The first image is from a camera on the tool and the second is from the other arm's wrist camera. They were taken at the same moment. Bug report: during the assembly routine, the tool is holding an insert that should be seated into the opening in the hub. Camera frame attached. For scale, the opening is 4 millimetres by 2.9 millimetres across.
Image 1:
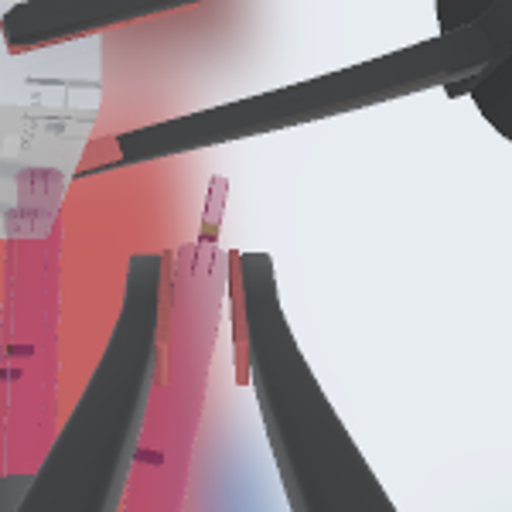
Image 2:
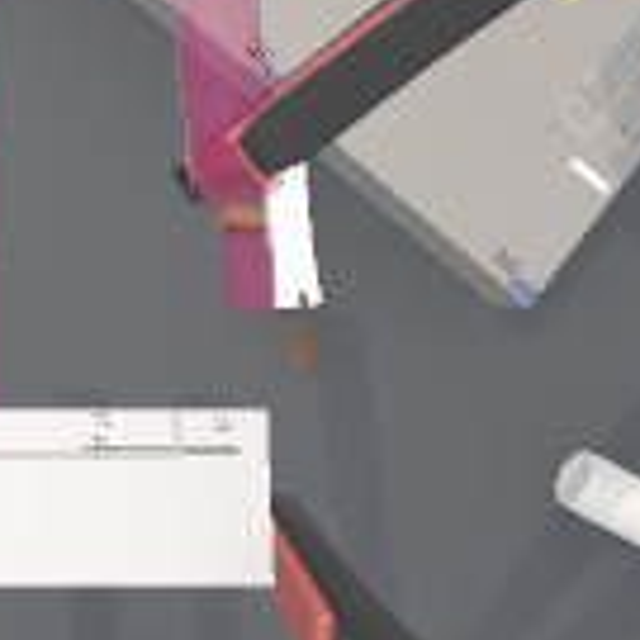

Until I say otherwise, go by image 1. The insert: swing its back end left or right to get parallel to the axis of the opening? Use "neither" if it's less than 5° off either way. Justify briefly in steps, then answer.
Tip at x=220, y=180
30 mm back along its center line: x=177, y=389
If it were straight, that would be at x=228, y=395
The difference has a component of 51.6 px left
At about 7.46 px/mm, that's 51.6 / 7.46 = 6.9 mm
Its back end leans asin(6.9 / 30) = 13° that way, so its tip points right
Answer: Right
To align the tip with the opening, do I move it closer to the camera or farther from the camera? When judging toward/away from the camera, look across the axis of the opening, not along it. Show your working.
Image 1: tip at x=220, y=180, opening at x=55, y=127
Image 2: tip at x=250, y=309, opening at x=173, y=411
Let g be the gap along the axis, d the offset away from image 1's camera, and s the offset to the right in image 1
s ≈ 24.0 mm
In image 1 it looks 7.3 mm out along the axis: 0.94 g + 0.35 d - 0.03 s = 7.3
In image 2 it looks 6.6 mm across the axis (right is positive): -0.94 d + 0.35 s = 6.6
Solving: g = 7.8 mm, d = 1.9 mm
Answer: Closer
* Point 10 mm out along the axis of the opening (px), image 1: x=53, y=193
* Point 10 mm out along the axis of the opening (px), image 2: x=170, y=309
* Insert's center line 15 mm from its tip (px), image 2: x=231, y=147
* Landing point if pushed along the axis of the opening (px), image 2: x=254, y=404
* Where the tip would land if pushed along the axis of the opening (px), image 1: x=218, y=129
